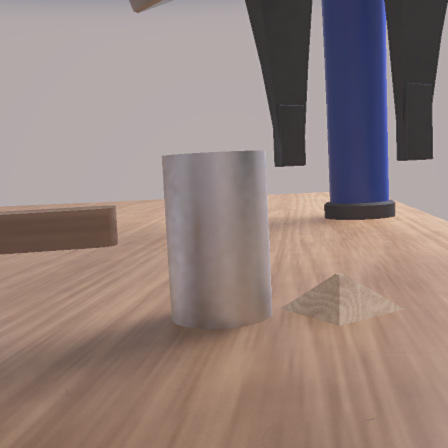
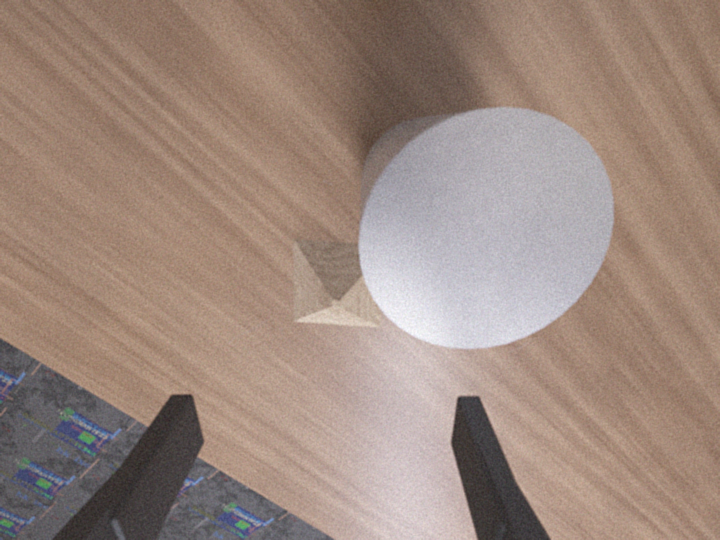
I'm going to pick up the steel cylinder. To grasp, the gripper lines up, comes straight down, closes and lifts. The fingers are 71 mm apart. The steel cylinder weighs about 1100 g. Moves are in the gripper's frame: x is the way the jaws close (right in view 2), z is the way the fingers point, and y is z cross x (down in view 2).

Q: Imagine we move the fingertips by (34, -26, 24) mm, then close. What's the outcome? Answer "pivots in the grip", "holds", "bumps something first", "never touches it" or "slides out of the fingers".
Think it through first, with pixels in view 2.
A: Open fingertips: (326, 297) and (551, 297)
Their height above the table: 46 mm
Way in: clear.
The fingers overlap it by 32 mm from their tips.
They meet a corner or a slope.
That's too steep for friction to hold.
Answer: slides out of the fingers

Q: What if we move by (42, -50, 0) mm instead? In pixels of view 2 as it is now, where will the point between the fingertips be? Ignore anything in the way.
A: (506, 250)

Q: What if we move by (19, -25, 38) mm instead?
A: (388, 280)
